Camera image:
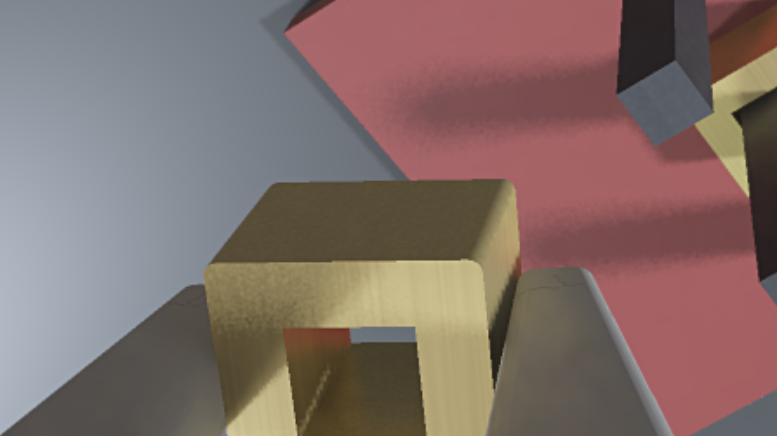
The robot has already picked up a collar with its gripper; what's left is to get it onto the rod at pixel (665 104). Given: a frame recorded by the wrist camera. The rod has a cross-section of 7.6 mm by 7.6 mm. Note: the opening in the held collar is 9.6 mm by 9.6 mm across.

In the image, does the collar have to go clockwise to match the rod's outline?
No.
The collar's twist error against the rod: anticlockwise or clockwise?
The twist error is clockwise.
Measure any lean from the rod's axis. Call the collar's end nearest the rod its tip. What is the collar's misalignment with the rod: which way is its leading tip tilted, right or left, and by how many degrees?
Right, 4.9 degrees
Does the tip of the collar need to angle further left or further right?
Further left
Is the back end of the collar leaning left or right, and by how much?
Left, 4.9°
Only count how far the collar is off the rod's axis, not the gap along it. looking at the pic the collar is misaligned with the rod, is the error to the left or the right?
to the left
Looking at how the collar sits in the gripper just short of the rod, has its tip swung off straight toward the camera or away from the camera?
Its tip has swung 5.4° away from the camera.
